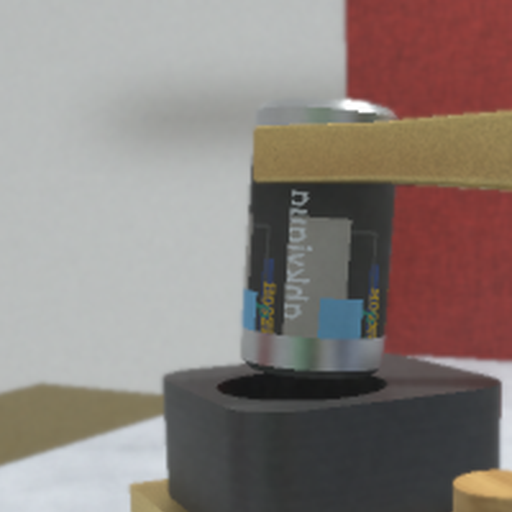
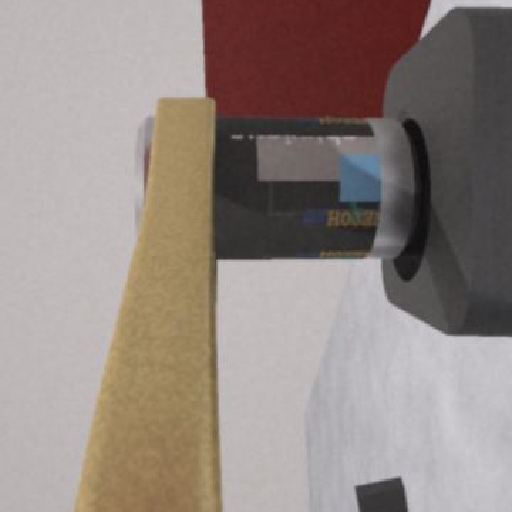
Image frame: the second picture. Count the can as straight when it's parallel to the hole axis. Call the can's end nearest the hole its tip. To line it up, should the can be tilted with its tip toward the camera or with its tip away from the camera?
Tilt it 5° with its tip toward the camera.

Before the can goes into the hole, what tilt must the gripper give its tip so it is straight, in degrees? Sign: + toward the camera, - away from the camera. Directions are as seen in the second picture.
+5°

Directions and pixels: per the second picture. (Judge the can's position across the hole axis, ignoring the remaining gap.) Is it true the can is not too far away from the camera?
Yes

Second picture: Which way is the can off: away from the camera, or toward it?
toward

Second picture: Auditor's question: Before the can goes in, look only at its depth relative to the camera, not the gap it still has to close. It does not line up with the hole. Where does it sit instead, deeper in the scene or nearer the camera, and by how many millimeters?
Nearer the camera, 3 mm

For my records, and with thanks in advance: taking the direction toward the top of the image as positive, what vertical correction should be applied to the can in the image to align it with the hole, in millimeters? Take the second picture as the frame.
-3 mm

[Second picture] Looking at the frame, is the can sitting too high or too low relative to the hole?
Too high
